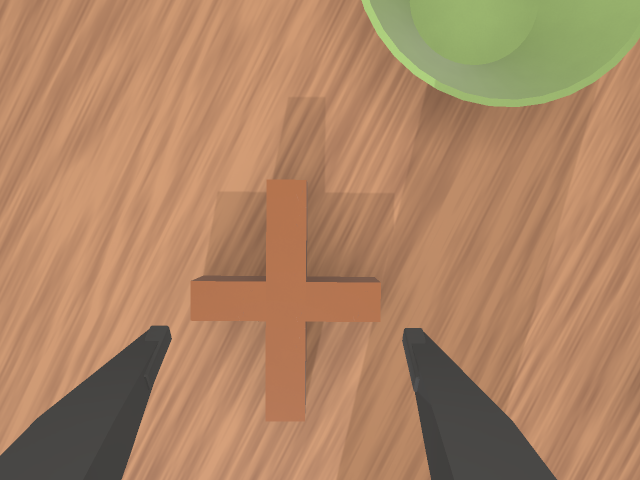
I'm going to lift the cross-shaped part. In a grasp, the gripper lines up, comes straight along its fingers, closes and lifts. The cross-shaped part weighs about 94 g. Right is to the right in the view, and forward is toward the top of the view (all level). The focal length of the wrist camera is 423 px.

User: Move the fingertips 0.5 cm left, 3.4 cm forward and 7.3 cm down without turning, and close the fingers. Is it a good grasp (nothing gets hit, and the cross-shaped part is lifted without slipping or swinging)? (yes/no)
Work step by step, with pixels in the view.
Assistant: Open fingertips: (208, 232) and (365, 234)
Their height above the table: 2.4 cm
Way in: clear.
The fingers overlap it by 0.2 cm from their tips.
Width at the pads: 2.0 cm
Once gripped, the pads press on it head-on.
Weight: about 94 g
Center of mass: (287, 297)
The pads can hold that.
Answer: yes
